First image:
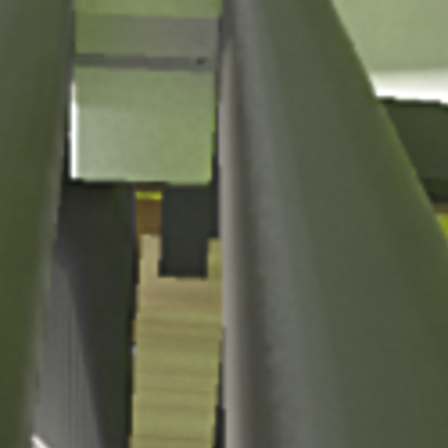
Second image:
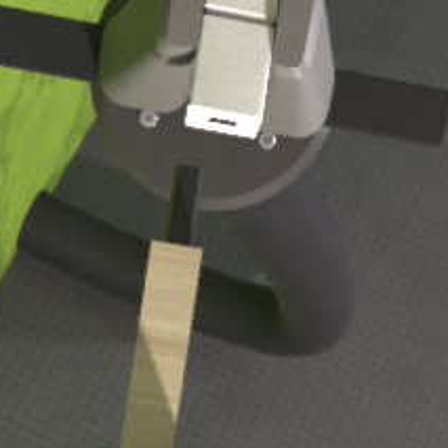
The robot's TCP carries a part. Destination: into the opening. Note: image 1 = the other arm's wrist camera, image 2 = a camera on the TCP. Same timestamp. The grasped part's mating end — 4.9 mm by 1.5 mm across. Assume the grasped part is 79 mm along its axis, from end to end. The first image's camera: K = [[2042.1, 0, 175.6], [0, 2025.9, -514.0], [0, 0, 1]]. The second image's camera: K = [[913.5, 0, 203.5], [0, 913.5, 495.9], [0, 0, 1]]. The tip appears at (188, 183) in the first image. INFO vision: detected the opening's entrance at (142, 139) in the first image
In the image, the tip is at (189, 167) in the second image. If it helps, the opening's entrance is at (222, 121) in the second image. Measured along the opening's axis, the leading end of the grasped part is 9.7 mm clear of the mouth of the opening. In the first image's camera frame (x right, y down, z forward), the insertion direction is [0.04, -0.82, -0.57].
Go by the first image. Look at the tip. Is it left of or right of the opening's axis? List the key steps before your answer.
Tip at (188, 183), opening at (142, 139)
Gap along the axis ≈ 9.7 mm
Pushed straight in, it lands at (192, 117)
Its miss has a component of 48.9 px right
Scale that way ≈ 10.91 px/mm
Offset = 48.9 / 10.91 = 4.5 mm
=> right
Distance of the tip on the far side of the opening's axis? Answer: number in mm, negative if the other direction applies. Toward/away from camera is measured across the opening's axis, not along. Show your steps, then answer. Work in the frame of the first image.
The first image: tip at (188, 183), opening at (142, 139)
The second image: tip at (189, 167), opening at (222, 121)
Let g be the gap along the axis, d the offset away from the first image's camera, and s the offset to the right in the first image
s ≈ 4.5 mm
In the first image it looks 3.7 mm out along the axis: 0.61 g - 0.8 d + 0.02 s = 3.7
In the second image it looks 7.9 mm out along the axis: 0.93 g - 0.38 d - 0.01 s = 7.9
Solving: g = 9.7 mm, d = 2.9 mm
=> +2.9
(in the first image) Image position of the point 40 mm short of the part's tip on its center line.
(173, 416)
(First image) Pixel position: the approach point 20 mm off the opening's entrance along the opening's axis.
(136, 270)
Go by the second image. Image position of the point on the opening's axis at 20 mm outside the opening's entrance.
(205, 236)
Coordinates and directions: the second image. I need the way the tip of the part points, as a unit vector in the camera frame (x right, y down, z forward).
[0.15, -0.99, 0.00]
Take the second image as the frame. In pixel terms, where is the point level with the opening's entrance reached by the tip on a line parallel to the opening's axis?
(198, 110)
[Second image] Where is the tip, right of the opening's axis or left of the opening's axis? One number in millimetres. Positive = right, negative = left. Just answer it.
-4.5
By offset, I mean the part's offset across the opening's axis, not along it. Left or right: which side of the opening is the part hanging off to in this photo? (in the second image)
left
